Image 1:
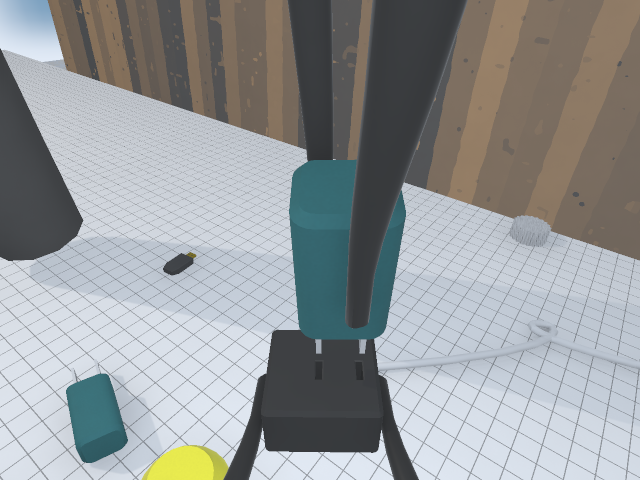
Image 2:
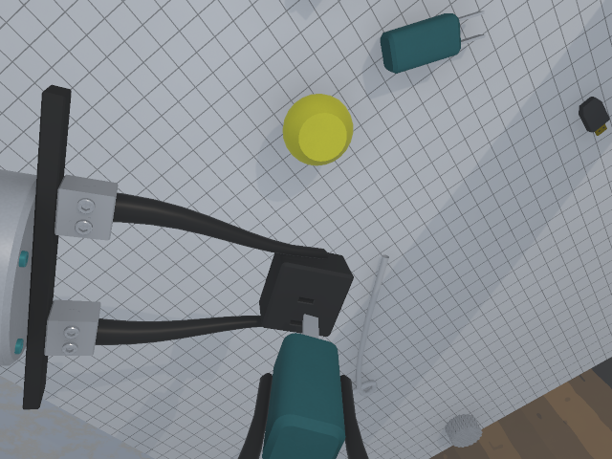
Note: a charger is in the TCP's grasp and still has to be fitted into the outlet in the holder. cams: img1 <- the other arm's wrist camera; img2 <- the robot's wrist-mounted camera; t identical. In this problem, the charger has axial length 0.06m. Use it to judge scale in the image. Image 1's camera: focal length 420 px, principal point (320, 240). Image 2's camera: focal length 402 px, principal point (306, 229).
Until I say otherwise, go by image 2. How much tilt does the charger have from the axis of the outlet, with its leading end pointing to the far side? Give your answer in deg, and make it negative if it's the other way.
6
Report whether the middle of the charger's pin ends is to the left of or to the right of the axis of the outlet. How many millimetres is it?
0 mm
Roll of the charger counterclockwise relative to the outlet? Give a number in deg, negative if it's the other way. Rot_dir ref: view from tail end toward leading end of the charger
0
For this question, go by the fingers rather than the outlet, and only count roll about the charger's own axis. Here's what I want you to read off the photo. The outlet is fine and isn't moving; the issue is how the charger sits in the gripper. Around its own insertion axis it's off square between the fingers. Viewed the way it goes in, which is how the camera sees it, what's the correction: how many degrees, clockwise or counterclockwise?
17 degrees counterclockwise
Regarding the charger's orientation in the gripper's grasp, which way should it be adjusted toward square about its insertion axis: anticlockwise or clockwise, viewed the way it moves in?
Anticlockwise
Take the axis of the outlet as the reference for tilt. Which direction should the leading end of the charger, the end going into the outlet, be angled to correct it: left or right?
left
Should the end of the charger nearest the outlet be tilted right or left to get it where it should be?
left
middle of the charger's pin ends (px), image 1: (340, 344)
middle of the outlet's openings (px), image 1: (339, 369)
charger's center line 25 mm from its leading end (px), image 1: (342, 292)
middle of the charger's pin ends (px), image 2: (306, 328)
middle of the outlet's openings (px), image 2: (301, 312)
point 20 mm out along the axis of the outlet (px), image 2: (309, 342)
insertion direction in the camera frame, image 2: [-0.17, -0.43, 0.89]
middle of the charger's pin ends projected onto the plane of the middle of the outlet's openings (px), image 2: (301, 312)
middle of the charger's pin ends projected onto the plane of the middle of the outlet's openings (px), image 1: (339, 369)
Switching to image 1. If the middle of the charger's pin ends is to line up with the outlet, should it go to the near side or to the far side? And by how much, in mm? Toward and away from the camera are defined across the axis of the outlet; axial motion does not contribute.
0 mm
